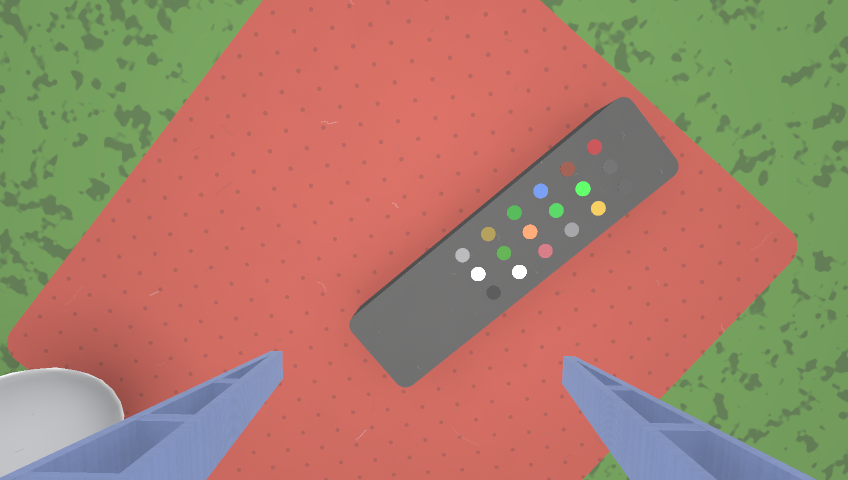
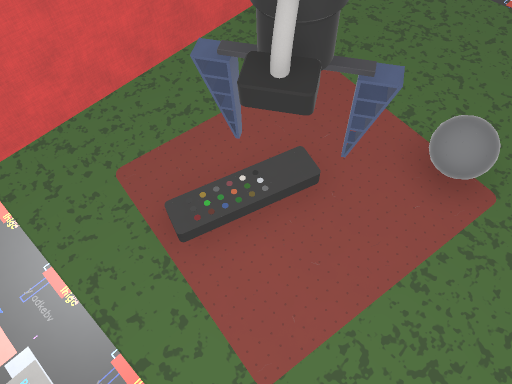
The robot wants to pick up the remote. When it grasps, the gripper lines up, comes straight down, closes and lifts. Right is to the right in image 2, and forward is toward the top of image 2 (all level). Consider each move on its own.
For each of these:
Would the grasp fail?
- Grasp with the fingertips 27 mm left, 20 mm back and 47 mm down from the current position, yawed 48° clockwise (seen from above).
No
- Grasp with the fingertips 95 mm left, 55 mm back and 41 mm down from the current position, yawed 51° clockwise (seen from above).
No
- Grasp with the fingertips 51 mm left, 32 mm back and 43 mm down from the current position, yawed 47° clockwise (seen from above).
No
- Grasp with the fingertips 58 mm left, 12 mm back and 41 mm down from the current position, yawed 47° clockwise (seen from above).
No
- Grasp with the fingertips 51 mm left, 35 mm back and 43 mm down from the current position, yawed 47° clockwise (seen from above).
No
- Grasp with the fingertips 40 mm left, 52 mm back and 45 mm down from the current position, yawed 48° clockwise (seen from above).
No
